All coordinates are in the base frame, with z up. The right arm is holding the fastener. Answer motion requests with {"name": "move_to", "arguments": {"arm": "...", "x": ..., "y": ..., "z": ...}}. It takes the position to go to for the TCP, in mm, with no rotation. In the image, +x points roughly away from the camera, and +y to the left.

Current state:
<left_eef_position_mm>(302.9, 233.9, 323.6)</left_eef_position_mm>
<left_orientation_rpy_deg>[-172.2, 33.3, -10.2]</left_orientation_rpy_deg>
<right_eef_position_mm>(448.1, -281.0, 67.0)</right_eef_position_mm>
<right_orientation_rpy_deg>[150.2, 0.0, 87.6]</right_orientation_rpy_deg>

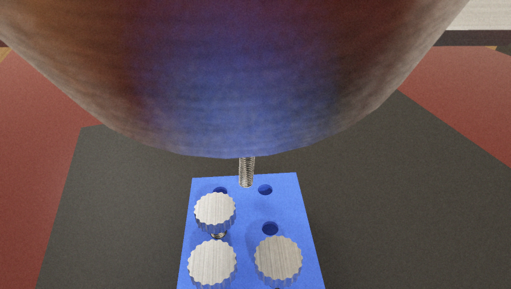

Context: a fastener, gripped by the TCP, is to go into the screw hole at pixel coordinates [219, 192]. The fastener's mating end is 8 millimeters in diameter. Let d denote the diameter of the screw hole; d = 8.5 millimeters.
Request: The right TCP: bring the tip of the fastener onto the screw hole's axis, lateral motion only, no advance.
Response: {"name": "move_to", "arguments": {"arm": "right", "x": 449.9, "y": -265.9, "z": 67.0}}
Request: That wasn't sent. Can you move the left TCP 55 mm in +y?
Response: {"name": "move_to", "arguments": {"arm": "left", "x": 302.9, "y": 288.9, "z": 323.6}}
